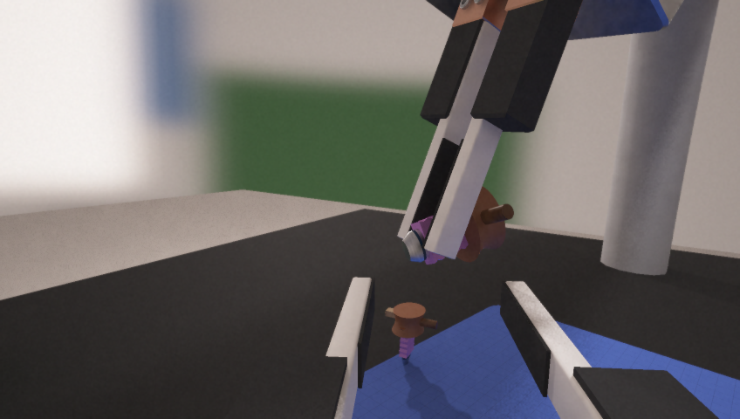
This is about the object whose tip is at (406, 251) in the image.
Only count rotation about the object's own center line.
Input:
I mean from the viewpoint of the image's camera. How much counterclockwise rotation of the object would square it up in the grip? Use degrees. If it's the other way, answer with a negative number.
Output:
-22
